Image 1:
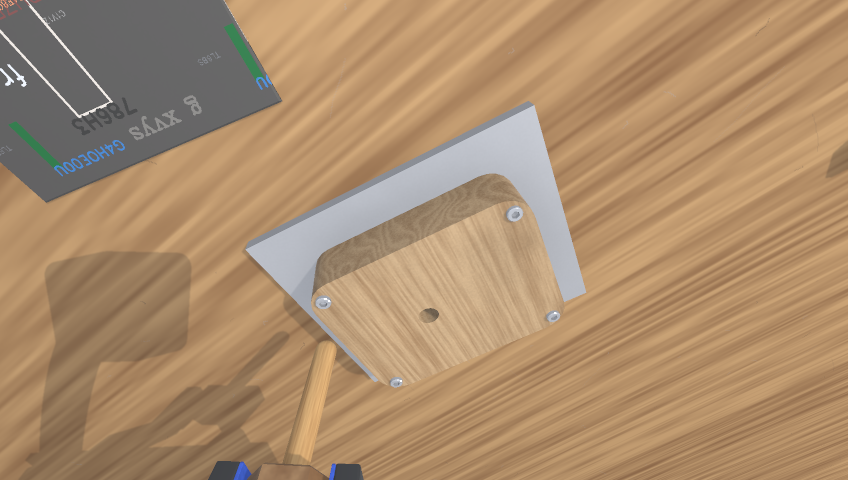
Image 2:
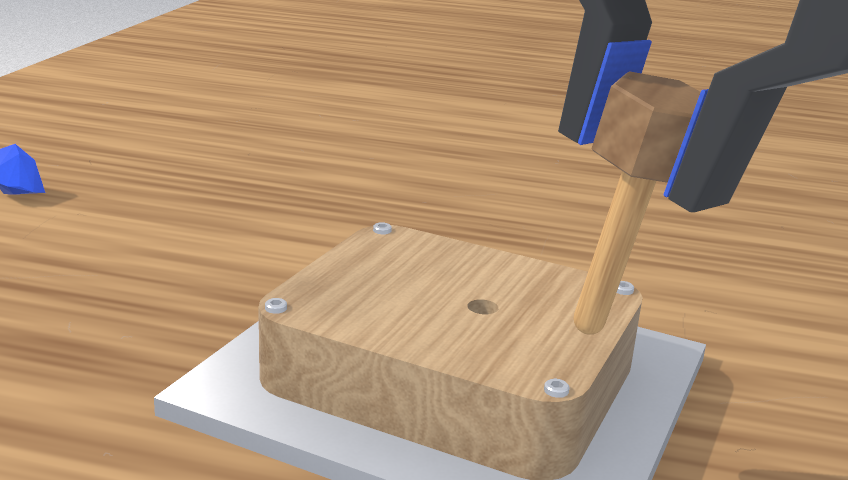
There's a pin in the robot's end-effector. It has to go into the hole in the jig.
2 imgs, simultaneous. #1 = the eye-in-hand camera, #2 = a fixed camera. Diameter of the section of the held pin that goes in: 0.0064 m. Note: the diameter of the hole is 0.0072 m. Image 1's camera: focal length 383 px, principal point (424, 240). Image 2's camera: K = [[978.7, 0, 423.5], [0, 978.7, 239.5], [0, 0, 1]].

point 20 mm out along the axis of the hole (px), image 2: (490, 227)
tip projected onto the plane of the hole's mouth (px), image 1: (329, 317)
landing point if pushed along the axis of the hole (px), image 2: (578, 376)

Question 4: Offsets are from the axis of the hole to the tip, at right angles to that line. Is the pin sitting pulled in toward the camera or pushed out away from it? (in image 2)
Pulled in toward the camera, 25.2 mm.

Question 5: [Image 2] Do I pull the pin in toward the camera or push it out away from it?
Push it out away from the camera, 25.2 mm.
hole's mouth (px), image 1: (428, 315)

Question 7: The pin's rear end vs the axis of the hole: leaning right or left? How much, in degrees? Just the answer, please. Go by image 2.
9° right
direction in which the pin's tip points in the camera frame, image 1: [0.02, -0.61, 0.79]
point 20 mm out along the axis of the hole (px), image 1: (438, 362)
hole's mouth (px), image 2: (482, 306)

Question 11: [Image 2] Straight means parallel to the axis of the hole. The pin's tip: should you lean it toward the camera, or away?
toward

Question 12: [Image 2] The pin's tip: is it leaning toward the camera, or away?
away
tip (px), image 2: (585, 331)
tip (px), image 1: (328, 342)
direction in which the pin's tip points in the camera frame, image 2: [-0.20, 0.85, 0.48]
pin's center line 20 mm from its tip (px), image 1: (312, 404)

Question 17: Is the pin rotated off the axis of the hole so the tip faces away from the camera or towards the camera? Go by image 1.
towards
